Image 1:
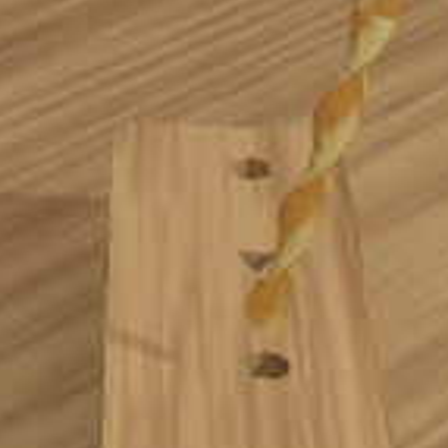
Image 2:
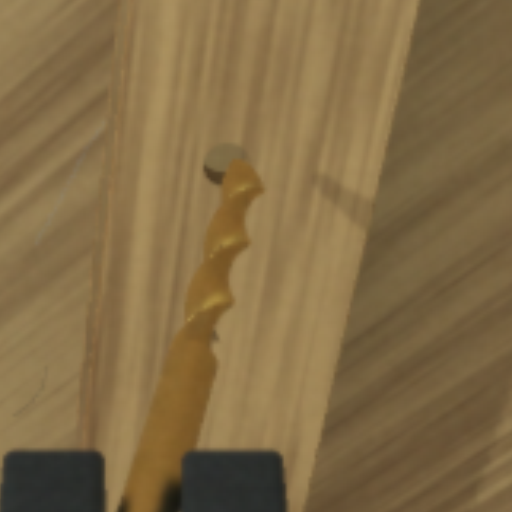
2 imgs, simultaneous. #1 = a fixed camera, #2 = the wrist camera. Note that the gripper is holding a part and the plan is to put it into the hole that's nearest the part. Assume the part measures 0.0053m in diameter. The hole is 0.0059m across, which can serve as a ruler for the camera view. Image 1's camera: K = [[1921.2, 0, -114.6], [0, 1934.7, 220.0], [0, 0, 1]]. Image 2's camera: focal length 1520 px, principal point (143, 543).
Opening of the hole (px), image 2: (226, 164)
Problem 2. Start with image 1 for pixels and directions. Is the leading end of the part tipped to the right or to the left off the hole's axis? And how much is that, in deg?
Left, 12 degrees
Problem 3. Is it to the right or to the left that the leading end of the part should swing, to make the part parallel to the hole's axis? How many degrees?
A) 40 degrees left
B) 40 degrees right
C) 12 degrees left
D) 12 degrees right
D
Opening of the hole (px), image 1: (266, 365)
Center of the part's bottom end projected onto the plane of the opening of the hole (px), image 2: (240, 146)
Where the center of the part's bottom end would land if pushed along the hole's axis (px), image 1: (255, 377)
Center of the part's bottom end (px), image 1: (260, 322)
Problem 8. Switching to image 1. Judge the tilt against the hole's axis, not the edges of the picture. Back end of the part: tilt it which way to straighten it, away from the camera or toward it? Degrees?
Toward the camera, 3°
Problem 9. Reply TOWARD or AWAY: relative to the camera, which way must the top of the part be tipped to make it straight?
TOWARD
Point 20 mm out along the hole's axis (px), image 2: (240, 240)
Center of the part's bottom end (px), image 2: (246, 175)
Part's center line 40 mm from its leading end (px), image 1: (370, 27)
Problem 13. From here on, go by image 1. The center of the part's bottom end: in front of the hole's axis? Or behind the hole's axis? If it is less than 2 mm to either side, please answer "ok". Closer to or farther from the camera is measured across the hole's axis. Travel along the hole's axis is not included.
In front
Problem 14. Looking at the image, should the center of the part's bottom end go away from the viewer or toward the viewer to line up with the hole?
Away
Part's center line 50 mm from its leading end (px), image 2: (179, 404)
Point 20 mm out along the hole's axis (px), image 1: (280, 228)
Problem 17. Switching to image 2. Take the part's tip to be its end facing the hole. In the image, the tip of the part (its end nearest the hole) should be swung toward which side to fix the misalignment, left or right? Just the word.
left
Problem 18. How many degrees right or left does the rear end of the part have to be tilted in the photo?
13° right.
